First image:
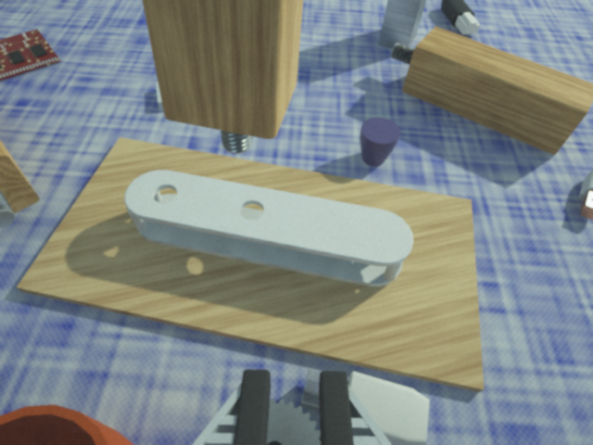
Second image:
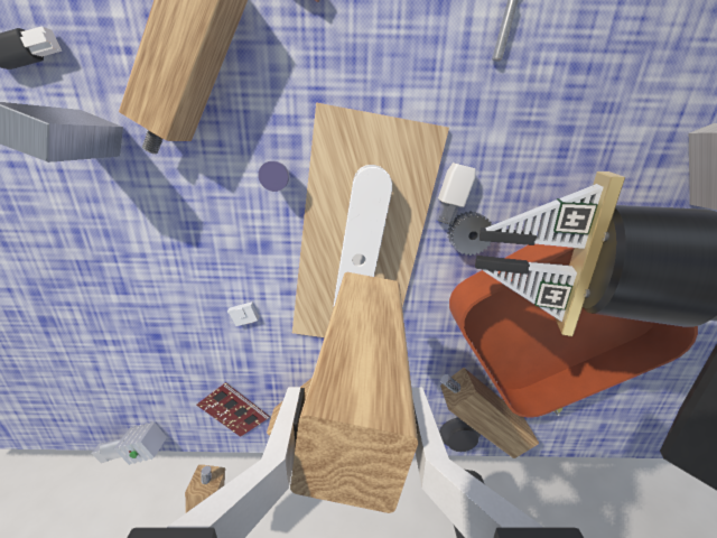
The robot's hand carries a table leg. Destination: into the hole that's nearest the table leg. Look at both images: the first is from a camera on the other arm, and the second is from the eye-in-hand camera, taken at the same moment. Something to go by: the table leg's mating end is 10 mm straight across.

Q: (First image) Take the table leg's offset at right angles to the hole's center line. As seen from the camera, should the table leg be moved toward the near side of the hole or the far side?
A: far

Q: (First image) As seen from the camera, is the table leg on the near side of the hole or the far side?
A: near

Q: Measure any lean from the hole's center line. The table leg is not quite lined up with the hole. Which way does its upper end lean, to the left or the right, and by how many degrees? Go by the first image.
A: To the right, 3°

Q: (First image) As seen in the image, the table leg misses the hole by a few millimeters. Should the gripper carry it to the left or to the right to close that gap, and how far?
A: To the right, 3.1 mm

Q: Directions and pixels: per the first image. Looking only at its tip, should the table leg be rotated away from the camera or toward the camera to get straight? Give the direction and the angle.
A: Away from the camera, 4°
